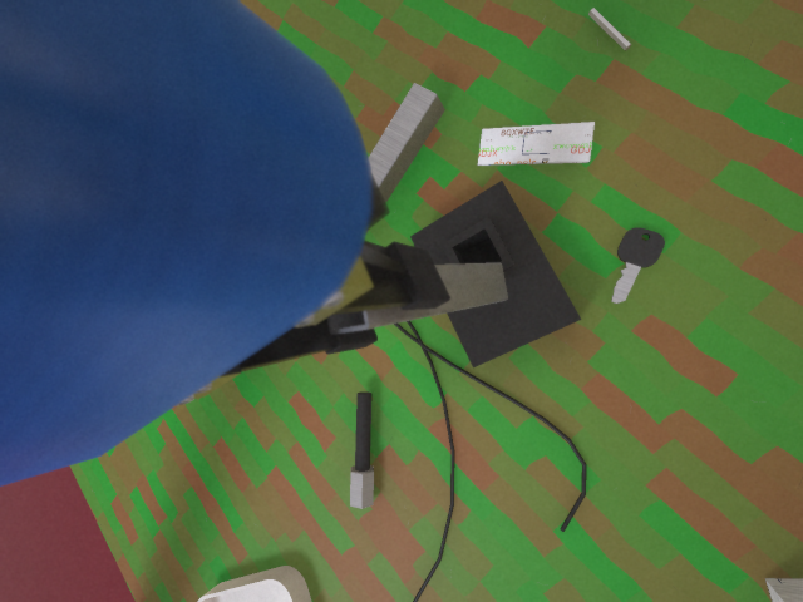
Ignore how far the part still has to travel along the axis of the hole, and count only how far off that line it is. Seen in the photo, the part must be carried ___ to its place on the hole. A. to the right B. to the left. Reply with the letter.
B
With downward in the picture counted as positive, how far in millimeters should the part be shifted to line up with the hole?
-19 mm
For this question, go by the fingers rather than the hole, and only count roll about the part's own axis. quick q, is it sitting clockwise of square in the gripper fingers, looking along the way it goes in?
yes
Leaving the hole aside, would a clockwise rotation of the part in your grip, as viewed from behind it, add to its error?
Yes
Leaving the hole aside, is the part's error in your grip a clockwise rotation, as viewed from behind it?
Yes
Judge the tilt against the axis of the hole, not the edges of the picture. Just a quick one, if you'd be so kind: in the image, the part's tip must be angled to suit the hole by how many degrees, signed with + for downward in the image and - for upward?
+8°
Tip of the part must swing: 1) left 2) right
1
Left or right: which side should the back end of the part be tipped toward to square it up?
Right
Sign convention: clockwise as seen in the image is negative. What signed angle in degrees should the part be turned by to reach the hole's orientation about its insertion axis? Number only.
18
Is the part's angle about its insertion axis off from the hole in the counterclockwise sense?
No.
